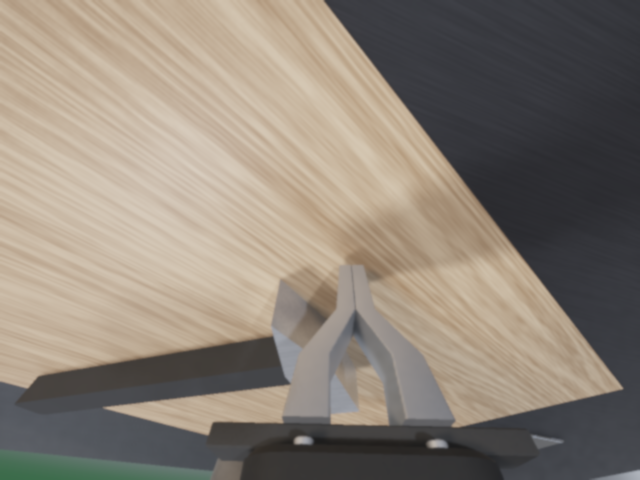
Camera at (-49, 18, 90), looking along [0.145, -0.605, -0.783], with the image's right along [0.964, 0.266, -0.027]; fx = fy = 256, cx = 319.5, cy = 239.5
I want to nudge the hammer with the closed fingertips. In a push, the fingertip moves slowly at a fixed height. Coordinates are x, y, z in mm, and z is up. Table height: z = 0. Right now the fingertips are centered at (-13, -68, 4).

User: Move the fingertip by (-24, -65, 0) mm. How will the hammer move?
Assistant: It slides, and turns counterclockwise by about 35° (seen from above).
